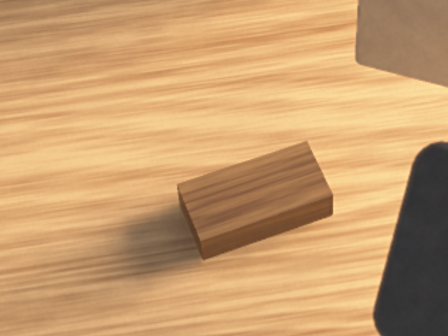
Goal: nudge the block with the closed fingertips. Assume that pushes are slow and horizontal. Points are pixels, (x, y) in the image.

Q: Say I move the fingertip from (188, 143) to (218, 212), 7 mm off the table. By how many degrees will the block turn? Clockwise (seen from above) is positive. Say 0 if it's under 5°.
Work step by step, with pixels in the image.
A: In the image, it goes mostly down.
The center of mass is at (255, 200).
The push's line passes left of the center of mass.
Pushing down, left of the center of mass, turns it counterclockwise.
Answer: -38
